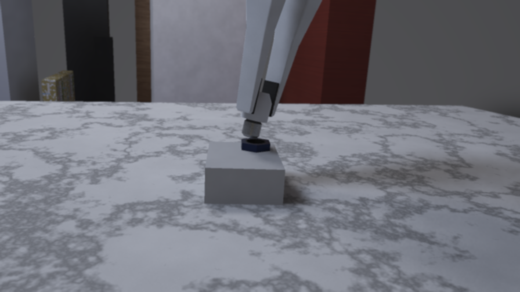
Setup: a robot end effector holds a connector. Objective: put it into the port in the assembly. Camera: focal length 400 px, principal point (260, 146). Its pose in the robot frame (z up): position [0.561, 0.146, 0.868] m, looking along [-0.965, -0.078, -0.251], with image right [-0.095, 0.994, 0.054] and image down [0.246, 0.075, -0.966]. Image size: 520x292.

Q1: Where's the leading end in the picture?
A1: (249, 136)
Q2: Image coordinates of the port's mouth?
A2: (255, 141)
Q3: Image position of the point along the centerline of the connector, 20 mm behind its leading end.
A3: (255, 112)
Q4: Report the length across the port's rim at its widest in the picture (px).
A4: 18
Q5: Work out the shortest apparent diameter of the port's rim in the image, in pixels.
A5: 4
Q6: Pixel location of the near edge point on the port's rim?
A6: (255, 143)
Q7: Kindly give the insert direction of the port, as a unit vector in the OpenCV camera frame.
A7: [-0.05, 0.97, 0.25]
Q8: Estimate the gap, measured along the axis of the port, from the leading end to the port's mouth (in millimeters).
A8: 4.5
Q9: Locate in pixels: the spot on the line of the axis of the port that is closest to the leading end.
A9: (255, 135)
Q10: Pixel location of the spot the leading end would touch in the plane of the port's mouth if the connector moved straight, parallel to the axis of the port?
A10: (249, 142)
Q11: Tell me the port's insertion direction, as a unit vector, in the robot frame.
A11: [0.00, 0.00, -1.00]
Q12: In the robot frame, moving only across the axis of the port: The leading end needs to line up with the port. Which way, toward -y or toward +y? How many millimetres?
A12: 4.3 mm +y
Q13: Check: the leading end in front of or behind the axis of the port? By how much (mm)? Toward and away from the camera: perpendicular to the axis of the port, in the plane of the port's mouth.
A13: Can't tell exactly from this view: probably between 12.0 mm in front and 2.0 mm behind. A closer look or another angle would help.
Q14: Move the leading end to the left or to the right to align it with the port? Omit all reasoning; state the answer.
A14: Right
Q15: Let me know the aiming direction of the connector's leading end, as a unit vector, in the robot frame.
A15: [0.13, -0.17, -0.98]
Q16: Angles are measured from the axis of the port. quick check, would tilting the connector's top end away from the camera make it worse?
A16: yes
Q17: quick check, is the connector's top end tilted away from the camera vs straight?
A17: yes
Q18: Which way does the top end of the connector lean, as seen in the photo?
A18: Right
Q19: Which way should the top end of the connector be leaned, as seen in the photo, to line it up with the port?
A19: Left
